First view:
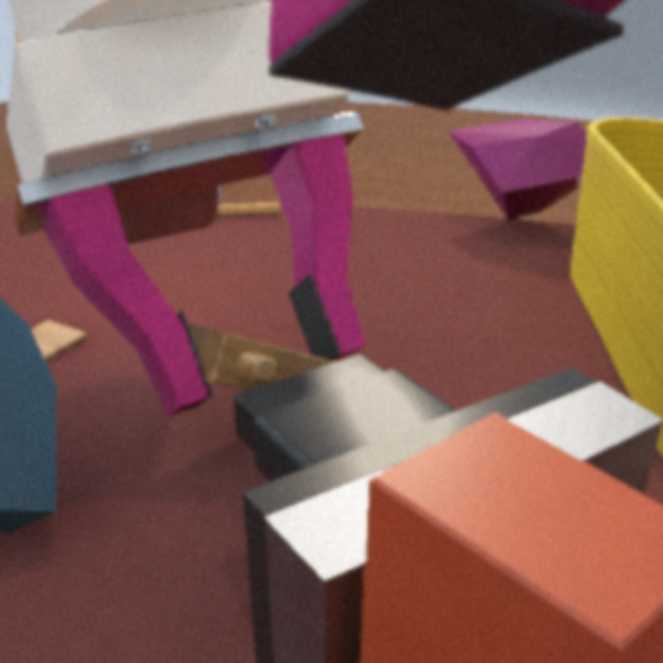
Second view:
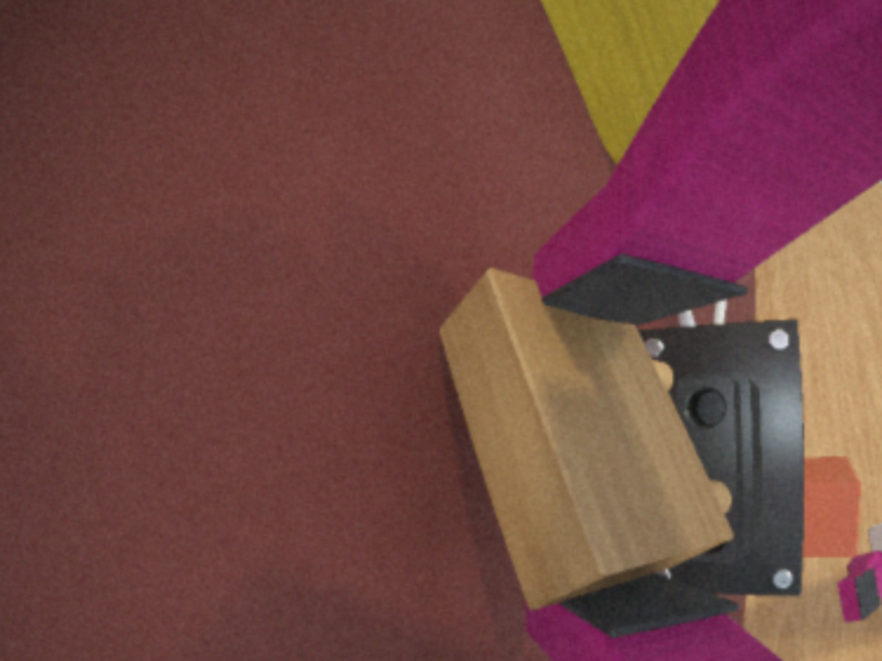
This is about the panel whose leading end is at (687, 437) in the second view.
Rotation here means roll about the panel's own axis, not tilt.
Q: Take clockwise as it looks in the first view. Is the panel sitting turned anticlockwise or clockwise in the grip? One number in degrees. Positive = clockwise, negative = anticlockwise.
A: +30.1
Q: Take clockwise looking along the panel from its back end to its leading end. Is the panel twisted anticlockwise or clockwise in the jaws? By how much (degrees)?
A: anticlockwise, 30.1°
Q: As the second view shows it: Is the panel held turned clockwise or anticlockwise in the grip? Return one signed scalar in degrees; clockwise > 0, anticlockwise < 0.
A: -30.1
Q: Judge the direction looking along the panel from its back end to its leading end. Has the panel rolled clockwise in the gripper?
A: no
